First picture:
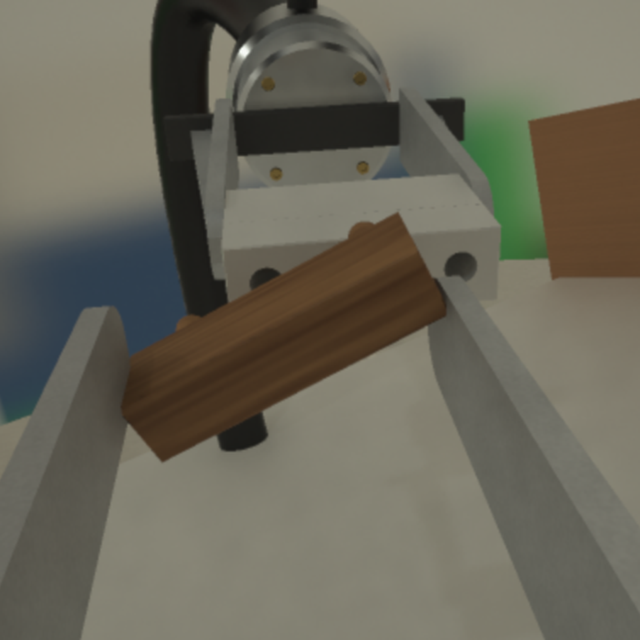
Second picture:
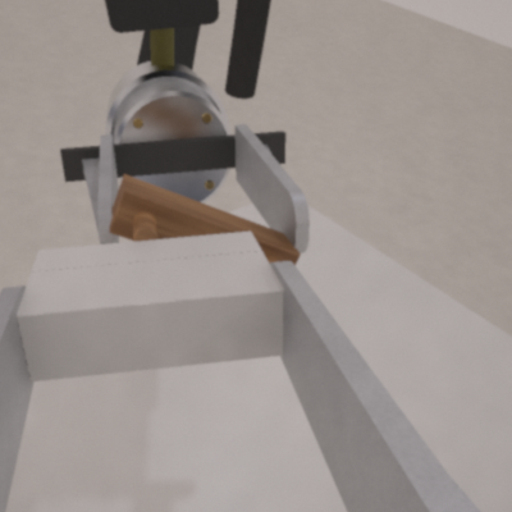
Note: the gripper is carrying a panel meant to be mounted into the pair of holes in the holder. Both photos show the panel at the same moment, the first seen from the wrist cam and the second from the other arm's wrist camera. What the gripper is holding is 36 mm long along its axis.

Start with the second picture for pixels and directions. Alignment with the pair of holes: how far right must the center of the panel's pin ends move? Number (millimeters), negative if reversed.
-19.5
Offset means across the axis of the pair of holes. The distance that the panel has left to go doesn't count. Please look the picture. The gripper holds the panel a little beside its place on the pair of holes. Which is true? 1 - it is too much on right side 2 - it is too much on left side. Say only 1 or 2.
1
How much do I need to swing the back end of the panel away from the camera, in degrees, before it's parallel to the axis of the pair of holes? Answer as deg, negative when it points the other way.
0
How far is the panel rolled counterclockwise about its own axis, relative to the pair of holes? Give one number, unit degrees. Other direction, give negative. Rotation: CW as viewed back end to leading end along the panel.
25
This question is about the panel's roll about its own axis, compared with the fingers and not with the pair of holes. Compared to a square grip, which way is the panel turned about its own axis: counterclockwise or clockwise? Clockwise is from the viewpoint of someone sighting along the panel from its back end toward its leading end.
Counterclockwise
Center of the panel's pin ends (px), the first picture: (277, 282)
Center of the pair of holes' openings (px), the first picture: (365, 275)
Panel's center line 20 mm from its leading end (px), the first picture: (280, 323)
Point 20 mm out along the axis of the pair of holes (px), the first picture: (377, 315)
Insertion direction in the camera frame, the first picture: [-0.12, -0.48, 0.87]
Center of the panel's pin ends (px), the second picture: (214, 262)
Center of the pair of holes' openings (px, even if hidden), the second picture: (149, 268)
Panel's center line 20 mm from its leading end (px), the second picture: (206, 239)
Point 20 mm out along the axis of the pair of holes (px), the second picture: (146, 244)
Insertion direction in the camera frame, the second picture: [0.11, 0.46, -0.88]
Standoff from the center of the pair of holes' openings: 0.2 mm
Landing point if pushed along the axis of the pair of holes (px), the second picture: (214, 262)
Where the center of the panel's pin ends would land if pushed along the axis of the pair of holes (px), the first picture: (277, 282)
